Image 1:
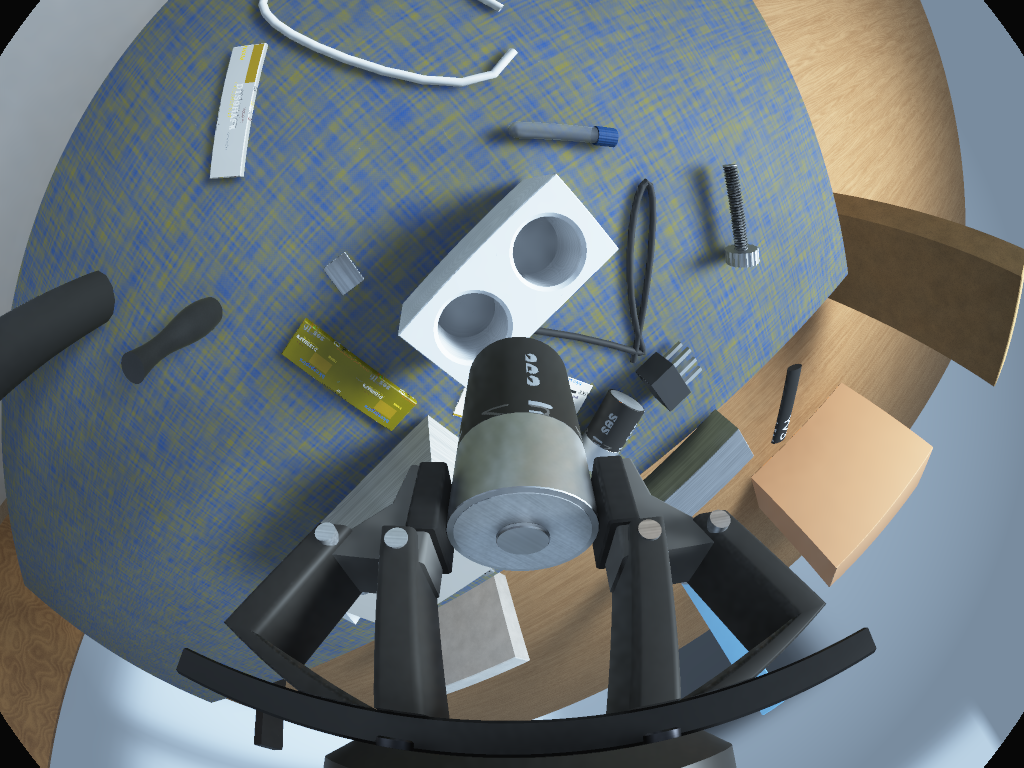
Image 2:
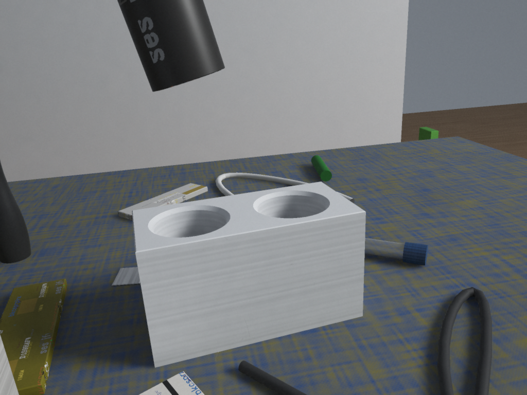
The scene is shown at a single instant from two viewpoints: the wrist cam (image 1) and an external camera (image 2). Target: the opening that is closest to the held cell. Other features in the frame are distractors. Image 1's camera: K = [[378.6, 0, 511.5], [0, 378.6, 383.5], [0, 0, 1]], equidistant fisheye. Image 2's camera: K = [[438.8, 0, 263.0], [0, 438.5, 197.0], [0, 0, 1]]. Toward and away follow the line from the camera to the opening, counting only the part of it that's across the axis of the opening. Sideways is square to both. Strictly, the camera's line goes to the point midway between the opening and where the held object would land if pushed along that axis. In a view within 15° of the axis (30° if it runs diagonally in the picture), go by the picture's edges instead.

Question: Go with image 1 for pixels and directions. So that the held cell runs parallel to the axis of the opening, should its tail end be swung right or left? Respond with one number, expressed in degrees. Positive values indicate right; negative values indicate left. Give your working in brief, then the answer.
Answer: Leading end at [517, 380]
50 mm back along its center line: [521, 497]
If it were straight, that would be at [570, 477]
The difference has a component of 53.1 px left
At about 4.35 px/mm, that's 53.1 / 4.35 = 12.2 mm
Its tail end leans asin(12.2 / 50) = 14° that way, so its leading end points right
Final answer: +14
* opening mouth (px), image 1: [473, 329]
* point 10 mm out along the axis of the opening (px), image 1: [476, 335]
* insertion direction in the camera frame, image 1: [-0.23, -0.45, 0.86]
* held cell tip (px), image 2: [189, 80]
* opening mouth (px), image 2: [189, 219]
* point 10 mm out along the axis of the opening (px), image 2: [187, 200]
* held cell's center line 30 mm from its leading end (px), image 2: [163, 8]
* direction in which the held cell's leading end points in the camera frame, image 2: [0.29, 0.90, 0.32]
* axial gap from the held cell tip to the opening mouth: 65.4 mm
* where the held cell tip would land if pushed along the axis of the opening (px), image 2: [204, 218]
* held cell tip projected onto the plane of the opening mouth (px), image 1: [485, 321]
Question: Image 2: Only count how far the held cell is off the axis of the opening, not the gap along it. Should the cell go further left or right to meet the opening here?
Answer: left
